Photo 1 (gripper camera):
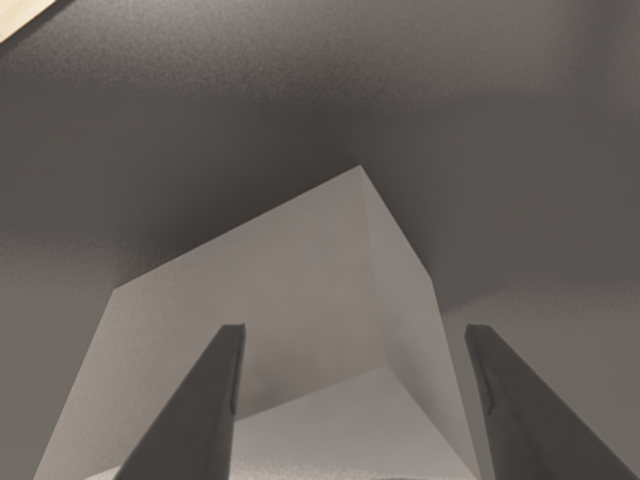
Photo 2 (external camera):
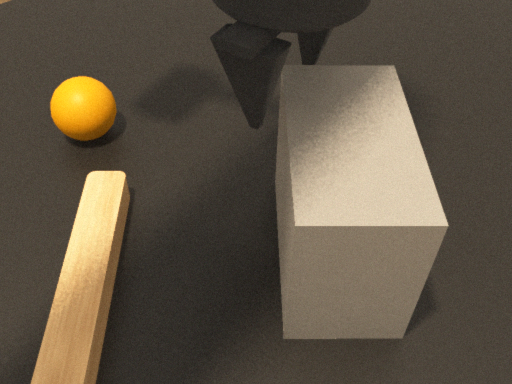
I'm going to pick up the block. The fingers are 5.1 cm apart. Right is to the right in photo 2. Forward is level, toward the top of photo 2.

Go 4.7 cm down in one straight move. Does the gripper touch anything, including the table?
Yes
